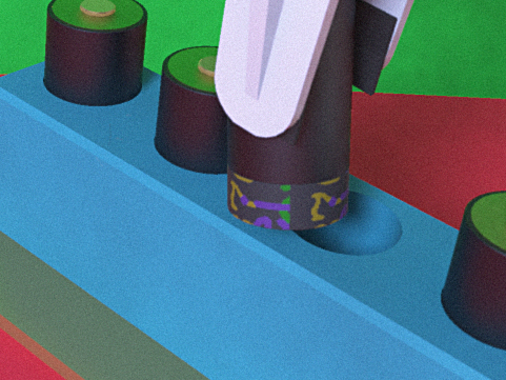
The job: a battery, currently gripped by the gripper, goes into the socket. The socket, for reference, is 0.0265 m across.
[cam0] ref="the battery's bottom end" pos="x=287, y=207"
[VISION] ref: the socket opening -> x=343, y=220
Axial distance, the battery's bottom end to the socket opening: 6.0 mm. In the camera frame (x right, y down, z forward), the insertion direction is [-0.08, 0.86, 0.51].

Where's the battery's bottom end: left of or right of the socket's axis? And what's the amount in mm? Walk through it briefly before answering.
Tip at x=287, y=207, socket at x=343, y=220
Gap along the axis ≈ 6.0 mm
Pushed straight in, it lands at x=283, y=230
Its miss has a component of 56.7 px left
Scale that way ≈ 4.56 px/mm
Offset = 56.7 / 4.56 = 12.4 mm
Final answer: Left, 12.4 mm
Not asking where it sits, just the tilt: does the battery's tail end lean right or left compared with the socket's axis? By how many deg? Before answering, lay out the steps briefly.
Tip at x=287, y=207
10 mm back along its center line: x=288, y=164
If it were straight, that would be at x=294, y=168
The difference has a component of 6.9 px left
At about 4.72 px/mm, that's 6.9 / 4.72 = 1.5 mm
Its tail end leans asin(1.5 / 10) = 9° that way, so its tip points right
Final answer: Left, 9°
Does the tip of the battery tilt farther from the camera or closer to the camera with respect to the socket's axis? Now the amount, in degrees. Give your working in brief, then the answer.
Tip at x=287, y=207
10 mm back along its center line: x=288, y=164
If it were straight, that would be at x=294, y=168
The difference has a component of 4.1 px farther from the camera
At about 2.39 px/mm, that's 4.1 / 2.39 = 1.7 mm
Its tail end leans asin(1.7 / 10) = 10° that way, so its tip points closer to the camera
Final answer: Closer, 10°
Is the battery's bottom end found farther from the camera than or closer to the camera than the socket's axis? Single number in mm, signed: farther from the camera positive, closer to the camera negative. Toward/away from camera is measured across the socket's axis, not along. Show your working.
Tip at x=287, y=207, socket at x=343, y=220
Gap along the axis ≈ 6.0 mm
Pushed straight in, it lands at x=283, y=230
Its miss has a component of 21.1 px closer to the camera
Scale that way ≈ 2.48 px/mm
Offset = 21.1 / 2.48 = 8.5 mm
Final answer: -8.5
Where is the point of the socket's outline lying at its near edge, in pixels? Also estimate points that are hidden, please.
x=338, y=253
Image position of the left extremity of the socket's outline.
x=284, y=209
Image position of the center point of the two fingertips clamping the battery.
x=297, y=97
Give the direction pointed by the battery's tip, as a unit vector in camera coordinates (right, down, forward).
[0.03, 0.94, 0.33]
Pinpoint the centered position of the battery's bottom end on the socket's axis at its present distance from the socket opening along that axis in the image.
x=347, y=198
